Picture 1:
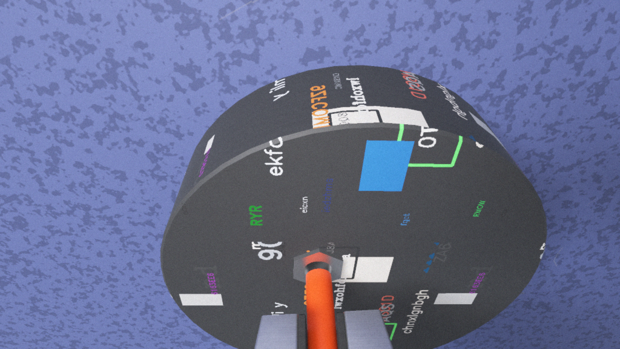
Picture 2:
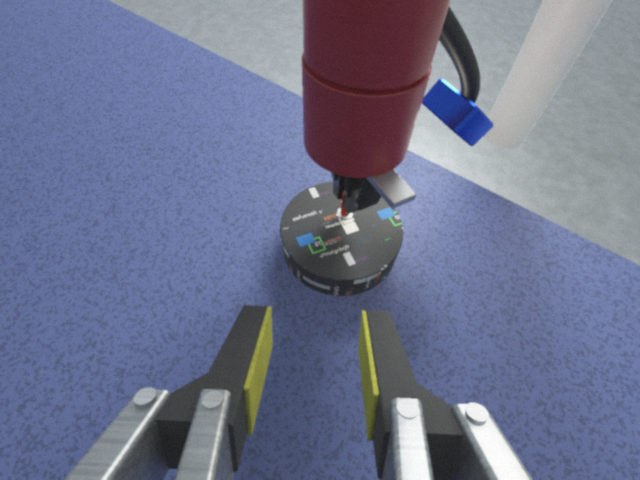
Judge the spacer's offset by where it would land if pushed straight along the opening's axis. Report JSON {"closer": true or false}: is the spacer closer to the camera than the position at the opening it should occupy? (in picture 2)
{"closer": true}

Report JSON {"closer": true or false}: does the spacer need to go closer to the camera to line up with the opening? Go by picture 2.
{"closer": false}

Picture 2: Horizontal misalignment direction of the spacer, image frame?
left

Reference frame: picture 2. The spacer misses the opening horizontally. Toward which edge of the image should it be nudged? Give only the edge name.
right
